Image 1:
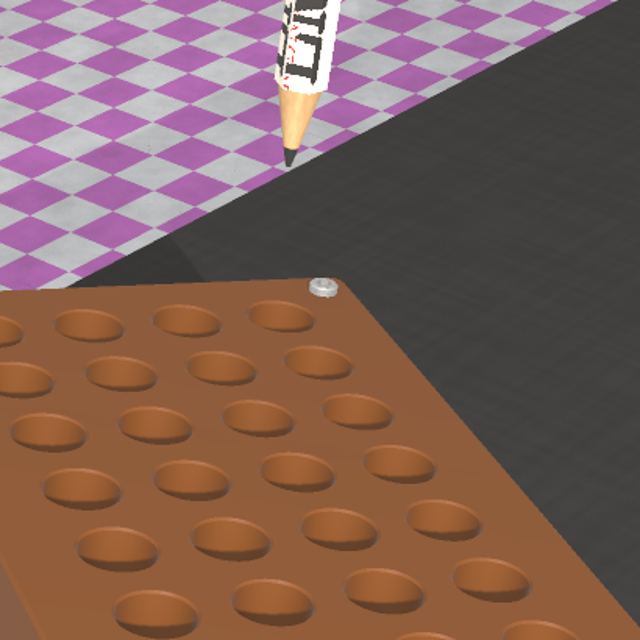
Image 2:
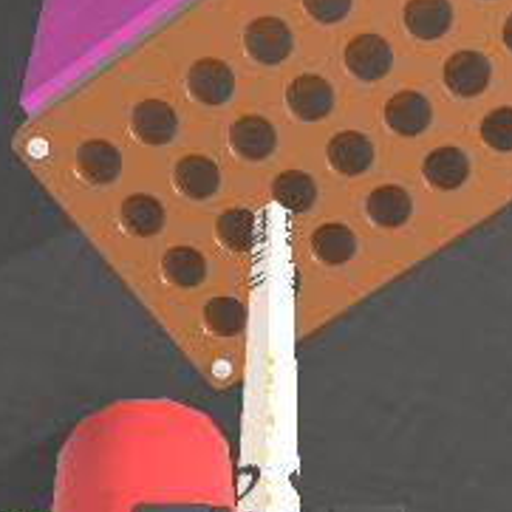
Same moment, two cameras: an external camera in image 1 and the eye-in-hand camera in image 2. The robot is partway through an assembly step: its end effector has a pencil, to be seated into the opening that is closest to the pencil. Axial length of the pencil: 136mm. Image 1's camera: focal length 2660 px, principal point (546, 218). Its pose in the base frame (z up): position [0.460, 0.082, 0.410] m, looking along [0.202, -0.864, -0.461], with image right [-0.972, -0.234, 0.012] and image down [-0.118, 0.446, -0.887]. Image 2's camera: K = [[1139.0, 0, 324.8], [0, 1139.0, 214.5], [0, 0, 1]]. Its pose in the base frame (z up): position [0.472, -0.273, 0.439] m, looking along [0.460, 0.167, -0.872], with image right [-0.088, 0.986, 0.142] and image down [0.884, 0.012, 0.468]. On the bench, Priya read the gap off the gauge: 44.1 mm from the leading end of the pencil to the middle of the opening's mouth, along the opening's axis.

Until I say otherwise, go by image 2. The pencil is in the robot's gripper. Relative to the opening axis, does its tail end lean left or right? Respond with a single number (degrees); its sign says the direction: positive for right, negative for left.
0

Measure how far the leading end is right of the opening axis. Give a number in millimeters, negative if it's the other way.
+5.3

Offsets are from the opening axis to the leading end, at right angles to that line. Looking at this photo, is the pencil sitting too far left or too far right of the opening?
It's sitting too far right.

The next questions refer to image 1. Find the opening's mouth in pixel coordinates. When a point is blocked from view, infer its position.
(258, 418)

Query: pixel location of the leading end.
(288, 166)

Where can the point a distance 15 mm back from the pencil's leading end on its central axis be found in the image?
(302, 70)

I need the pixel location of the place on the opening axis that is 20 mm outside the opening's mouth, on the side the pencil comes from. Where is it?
(276, 301)

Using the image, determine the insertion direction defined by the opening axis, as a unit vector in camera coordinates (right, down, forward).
[-0.18, 0.91, 0.38]

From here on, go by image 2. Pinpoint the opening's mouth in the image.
(251, 138)

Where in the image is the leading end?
(273, 199)

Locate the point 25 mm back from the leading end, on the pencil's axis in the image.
(272, 244)

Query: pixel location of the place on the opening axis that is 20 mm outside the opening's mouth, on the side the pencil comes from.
(249, 163)

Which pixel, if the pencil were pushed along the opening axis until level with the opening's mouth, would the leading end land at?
(274, 139)

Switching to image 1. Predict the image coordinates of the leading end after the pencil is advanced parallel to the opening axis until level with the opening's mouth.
(247, 432)
